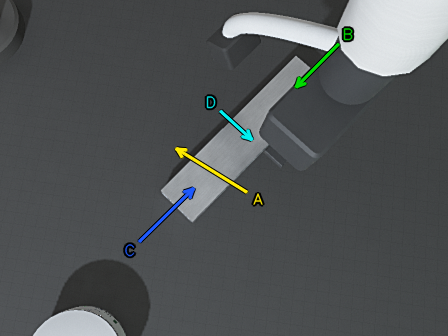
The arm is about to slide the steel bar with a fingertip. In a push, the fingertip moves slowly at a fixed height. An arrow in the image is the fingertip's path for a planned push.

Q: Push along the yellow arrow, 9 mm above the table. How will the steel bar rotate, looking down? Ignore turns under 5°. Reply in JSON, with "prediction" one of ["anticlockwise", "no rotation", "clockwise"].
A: {"prediction": "clockwise"}
